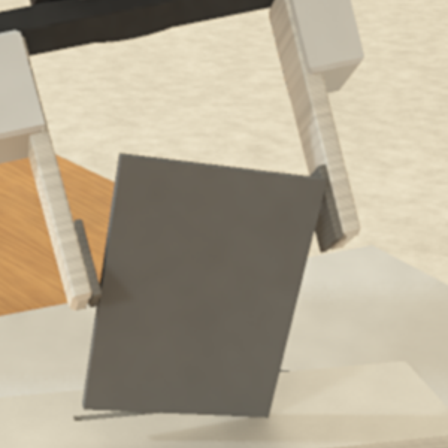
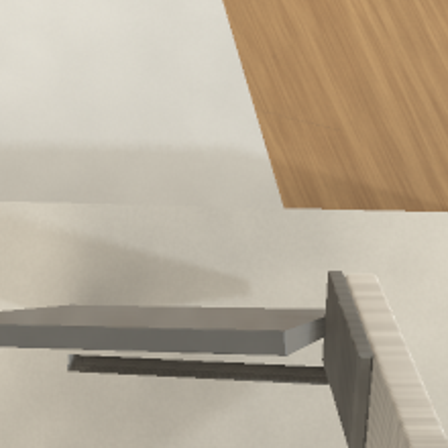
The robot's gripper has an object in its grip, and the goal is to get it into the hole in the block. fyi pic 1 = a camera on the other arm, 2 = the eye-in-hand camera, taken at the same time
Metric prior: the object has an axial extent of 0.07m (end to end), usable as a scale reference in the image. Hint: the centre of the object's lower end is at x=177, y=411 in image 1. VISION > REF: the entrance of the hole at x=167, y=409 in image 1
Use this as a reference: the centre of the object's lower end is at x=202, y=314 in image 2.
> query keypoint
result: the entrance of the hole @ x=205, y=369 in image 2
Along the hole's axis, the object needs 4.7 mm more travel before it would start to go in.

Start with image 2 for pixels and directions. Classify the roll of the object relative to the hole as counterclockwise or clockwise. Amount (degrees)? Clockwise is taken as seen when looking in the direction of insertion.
counterclockwise, 2°
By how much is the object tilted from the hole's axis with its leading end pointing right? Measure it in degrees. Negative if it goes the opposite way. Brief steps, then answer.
Leading end at x=202, y=314
50 mm back along its center line: x=121, y=329
If it were straight, that would be at x=176, y=334
The difference has a component of 55.5 px left
At about 6.73 px/mm, that's 55.5 / 6.73 = 8.2 mm
Its rear end leans asin(8.2 / 50) = 9° that way, so its leading end points right
=> +9
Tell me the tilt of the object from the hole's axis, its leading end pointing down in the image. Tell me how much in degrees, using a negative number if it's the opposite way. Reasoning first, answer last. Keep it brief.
Leading end at x=202, y=314
50 mm back along its center line: x=121, y=329
If it were straight, that would be at x=176, y=334
The difference has a component of 4.2 px up in the image
At about 7.26 px/mm, that's 4.2 / 7.26 = 0.6 mm
Its rear end leans asin(0.6 / 50) = 1° that way, so its leading end points down in the image
=> +1
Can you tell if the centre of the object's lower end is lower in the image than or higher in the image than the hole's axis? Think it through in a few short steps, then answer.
Leading end at x=202, y=314, hole at x=205, y=369
Gap along the axis ≈ 4.7 mm
Pushed straight in, it lands at x=204, y=313
Its miss has a component of 56.5 px up in the image
Scale that way ≈ 5.4 px/mm
Offset = 56.5 / 5.4 = 10.5 mm
=> higher
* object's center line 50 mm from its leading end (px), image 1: x=211, y=241
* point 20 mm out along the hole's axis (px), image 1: x=168, y=347
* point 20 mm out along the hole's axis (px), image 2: x=197, y=382
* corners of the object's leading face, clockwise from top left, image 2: x=70, y=304, x=345, y=309, x=346, y=325, x=70, y=319
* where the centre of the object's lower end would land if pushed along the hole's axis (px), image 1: x=177, y=426
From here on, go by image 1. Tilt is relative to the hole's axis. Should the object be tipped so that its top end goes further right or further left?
left
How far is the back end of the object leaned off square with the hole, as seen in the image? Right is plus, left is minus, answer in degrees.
9°
